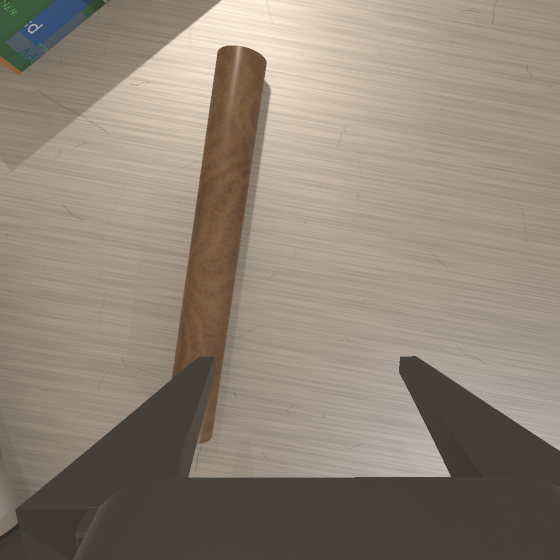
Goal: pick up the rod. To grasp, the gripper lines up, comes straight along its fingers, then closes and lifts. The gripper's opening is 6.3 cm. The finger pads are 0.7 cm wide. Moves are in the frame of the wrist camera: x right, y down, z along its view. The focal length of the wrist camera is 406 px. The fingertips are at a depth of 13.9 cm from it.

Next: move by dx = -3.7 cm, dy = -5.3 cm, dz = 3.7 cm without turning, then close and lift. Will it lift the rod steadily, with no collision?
No.

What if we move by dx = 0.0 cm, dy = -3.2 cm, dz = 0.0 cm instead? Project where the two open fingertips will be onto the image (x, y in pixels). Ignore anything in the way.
[215, 269] and [399, 269]

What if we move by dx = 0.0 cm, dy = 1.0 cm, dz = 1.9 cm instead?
[222, 379] and [385, 378]

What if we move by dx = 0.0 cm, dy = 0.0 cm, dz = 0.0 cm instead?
[215, 363] and [399, 362]

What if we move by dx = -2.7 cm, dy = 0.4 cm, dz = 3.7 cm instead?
[165, 355] and [311, 355]

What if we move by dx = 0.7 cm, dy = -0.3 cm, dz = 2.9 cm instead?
[243, 342] and [396, 342]

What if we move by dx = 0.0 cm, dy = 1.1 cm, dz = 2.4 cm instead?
[224, 378] and [381, 378]

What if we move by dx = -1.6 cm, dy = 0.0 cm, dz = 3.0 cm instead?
[188, 348] and [340, 348]

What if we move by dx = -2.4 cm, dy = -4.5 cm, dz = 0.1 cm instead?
[144, 232] and [327, 233]
